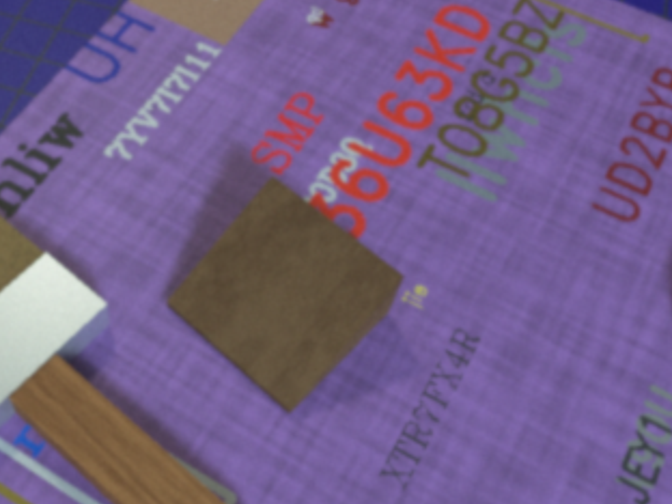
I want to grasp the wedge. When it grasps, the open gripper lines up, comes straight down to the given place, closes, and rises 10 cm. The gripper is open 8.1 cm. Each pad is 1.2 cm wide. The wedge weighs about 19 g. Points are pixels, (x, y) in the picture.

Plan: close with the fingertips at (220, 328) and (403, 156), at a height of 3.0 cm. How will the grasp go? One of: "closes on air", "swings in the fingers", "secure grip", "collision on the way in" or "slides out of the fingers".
closes on air
